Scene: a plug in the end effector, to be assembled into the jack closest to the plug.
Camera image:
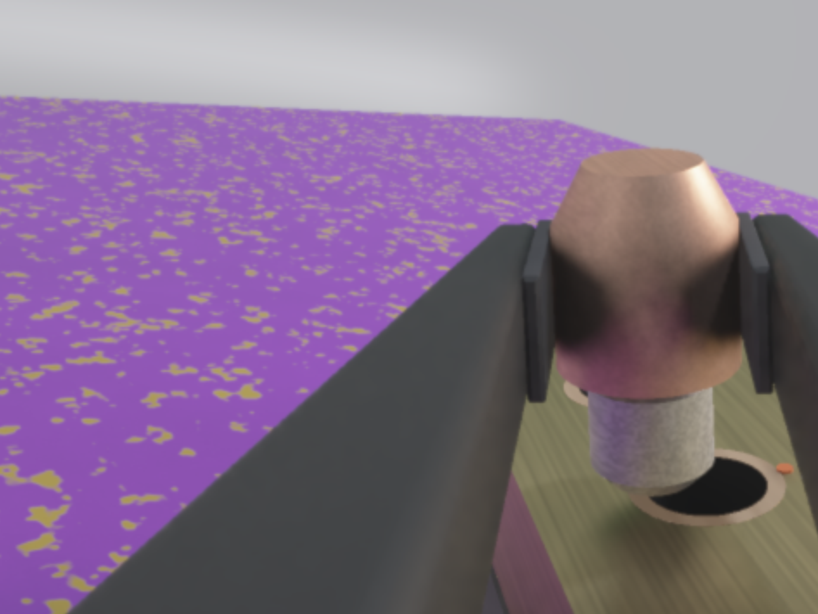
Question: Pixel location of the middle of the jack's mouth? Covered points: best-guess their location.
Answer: (706, 485)
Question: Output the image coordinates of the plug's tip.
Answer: (652, 474)
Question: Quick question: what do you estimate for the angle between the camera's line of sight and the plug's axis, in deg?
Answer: 62.9°
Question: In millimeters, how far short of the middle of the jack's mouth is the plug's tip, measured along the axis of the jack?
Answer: 3.1 mm
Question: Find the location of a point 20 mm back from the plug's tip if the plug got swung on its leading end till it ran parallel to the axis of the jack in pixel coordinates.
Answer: (646, 309)
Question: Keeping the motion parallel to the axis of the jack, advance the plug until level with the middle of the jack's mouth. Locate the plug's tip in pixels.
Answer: (653, 499)
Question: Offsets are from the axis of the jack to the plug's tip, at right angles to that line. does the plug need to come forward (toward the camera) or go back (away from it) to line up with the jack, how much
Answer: back, 3.2 mm
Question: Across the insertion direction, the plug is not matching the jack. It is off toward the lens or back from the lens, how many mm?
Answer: Toward the lens, 3.2 mm.
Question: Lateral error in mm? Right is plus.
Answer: -6.3 mm
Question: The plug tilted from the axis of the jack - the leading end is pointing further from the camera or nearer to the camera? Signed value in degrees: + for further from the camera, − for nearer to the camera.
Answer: +0.3
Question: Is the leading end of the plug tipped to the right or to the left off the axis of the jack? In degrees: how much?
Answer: left, 0.3°
